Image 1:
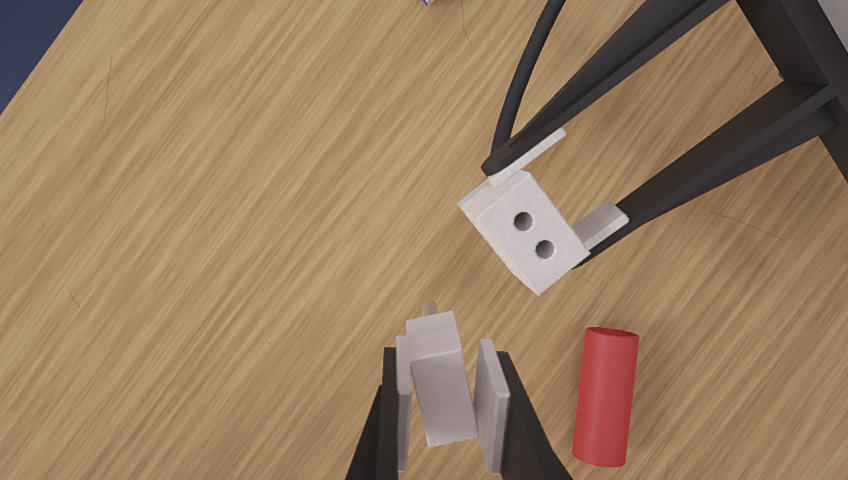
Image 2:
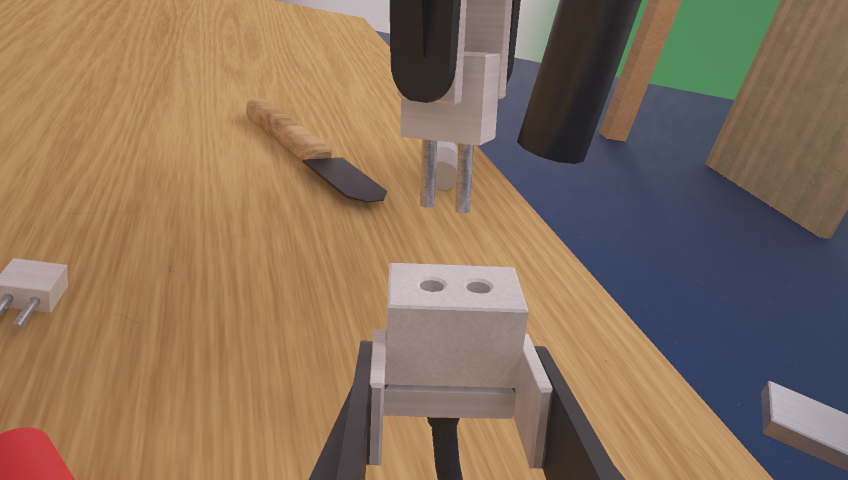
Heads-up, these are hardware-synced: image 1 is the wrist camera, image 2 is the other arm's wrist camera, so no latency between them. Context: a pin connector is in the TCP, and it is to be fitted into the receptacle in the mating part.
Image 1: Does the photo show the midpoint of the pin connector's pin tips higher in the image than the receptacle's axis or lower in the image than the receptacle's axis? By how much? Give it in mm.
18.2 mm lower

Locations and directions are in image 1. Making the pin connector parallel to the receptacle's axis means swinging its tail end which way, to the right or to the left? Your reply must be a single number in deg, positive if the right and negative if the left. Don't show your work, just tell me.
4.9

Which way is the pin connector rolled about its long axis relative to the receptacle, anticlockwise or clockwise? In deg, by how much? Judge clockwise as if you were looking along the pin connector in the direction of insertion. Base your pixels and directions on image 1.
26.5° clockwise

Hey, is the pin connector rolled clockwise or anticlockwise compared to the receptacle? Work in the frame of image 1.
clockwise

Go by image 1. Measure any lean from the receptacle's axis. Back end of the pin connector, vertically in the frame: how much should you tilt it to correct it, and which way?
5.4°, up

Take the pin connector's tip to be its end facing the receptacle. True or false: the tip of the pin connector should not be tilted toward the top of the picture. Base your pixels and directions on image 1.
True

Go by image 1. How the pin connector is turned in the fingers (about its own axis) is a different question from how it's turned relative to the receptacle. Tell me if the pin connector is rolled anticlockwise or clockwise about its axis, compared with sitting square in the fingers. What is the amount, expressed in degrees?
15.4° anticlockwise

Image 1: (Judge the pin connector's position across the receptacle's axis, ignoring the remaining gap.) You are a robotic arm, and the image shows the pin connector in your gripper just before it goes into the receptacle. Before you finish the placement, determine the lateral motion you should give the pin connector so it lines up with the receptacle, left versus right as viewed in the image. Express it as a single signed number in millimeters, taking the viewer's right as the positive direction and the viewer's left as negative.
+22.2 mm

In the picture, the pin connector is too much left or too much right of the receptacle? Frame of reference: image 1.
Too much left
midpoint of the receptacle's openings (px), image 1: (534, 236)
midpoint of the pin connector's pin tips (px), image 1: (433, 323)
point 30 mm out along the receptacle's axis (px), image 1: (587, 267)
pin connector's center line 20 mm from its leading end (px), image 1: (440, 367)
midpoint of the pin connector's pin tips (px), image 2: (444, 208)
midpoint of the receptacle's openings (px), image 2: (455, 284)
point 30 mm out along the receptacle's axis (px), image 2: (471, 112)
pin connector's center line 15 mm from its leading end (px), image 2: (447, 136)
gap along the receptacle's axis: 1.6 mm
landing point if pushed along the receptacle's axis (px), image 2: (444, 215)
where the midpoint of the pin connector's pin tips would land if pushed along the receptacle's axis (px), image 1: (432, 321)

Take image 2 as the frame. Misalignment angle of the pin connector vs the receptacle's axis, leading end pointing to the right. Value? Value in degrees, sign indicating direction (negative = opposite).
1.9

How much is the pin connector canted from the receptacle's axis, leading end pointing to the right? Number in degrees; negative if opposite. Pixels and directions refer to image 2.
1.9
